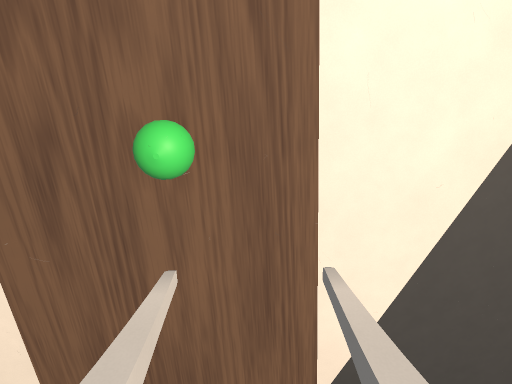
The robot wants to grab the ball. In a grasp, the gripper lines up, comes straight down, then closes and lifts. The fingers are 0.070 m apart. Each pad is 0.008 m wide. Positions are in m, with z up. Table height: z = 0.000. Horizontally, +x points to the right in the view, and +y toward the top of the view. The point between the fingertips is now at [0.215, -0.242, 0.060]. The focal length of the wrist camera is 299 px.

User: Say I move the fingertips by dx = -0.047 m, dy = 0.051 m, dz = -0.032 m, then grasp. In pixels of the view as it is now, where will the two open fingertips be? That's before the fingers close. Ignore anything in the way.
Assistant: [92, 158] and [227, 156]

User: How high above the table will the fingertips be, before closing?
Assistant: 0.029 m

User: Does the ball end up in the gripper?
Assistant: No.

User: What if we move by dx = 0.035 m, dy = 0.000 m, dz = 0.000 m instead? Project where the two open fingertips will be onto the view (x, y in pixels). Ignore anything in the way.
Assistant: [250, 274] and [394, 271]

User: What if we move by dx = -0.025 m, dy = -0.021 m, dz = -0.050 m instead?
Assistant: [157, 260] and [264, 257]

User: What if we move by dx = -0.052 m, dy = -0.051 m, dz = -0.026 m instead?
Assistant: [108, 324] and [223, 321]

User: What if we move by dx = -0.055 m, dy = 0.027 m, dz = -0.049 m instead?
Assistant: [98, 191] and [216, 189]
